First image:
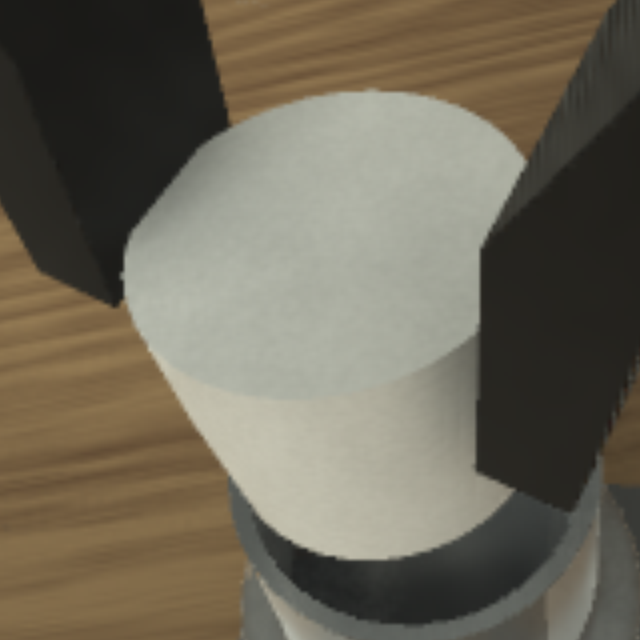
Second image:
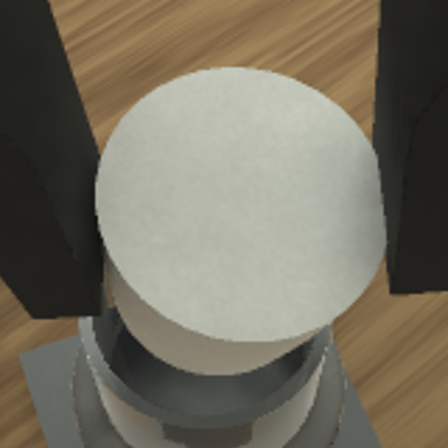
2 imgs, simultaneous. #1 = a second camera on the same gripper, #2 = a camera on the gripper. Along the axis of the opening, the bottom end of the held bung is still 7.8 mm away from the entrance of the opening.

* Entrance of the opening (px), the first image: [413, 467]
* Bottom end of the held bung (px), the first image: [385, 427]
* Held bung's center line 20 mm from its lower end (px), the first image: [336, 262]
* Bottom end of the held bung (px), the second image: [215, 273]
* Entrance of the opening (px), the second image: [205, 306]
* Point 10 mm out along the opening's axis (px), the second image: [204, 272]
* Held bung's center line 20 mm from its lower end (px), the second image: [240, 209]
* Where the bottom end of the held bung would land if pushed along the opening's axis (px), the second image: [215, 299]
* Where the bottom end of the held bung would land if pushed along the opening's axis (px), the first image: [395, 469]
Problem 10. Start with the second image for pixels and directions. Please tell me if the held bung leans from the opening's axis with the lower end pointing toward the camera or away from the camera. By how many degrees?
Away, 6.4 degrees
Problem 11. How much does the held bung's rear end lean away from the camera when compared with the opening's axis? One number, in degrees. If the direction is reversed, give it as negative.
-6.4
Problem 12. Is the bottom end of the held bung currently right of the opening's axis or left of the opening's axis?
Right
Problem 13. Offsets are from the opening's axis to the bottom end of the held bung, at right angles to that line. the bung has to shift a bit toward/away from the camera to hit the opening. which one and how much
toward, 1 mm
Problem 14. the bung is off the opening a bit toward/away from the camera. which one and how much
away, 1 mm
